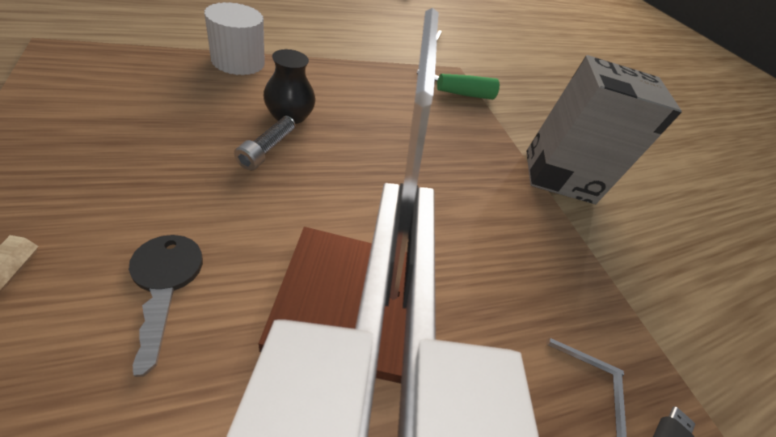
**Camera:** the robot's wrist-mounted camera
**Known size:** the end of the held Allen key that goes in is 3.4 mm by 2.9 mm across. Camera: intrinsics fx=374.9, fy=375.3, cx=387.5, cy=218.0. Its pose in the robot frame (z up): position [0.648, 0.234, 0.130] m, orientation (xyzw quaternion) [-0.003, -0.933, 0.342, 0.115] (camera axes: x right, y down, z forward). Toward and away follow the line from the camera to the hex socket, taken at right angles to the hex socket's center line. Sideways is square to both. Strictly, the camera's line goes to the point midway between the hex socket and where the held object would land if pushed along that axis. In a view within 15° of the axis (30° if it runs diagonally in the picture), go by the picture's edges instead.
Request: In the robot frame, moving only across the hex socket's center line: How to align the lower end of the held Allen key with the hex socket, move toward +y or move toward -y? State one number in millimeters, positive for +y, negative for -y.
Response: -6.3
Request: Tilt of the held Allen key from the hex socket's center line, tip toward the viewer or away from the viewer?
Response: away
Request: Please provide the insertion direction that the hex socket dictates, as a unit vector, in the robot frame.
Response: [0.00, 0.00, -1.00]
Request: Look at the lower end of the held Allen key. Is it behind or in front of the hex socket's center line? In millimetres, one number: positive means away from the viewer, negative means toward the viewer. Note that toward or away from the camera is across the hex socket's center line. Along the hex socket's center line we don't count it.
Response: -7.3
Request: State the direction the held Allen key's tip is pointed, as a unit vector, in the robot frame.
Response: [-0.16, -0.06, -0.98]
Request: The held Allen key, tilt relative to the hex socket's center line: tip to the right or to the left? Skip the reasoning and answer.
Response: right
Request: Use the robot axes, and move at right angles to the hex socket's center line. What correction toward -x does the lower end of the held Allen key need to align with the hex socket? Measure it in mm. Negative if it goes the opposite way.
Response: 3.6
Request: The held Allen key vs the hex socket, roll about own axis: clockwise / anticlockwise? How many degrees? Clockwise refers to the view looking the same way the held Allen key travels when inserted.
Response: Unclear from this view: probably between 23° clockwise and 8° anticlockwise. I'd look again from closer, or from another side.
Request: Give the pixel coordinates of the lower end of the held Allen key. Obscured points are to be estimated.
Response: x=393, y=295
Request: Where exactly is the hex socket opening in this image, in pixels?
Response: x=395, y=293
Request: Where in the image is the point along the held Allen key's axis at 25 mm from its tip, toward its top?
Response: x=398, y=259
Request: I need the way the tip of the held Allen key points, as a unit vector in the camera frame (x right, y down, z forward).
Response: [-0.05, 0.60, 0.80]
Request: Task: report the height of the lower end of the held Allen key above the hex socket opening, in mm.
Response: 9.5
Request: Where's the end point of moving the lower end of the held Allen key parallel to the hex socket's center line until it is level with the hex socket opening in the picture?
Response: x=387, y=308
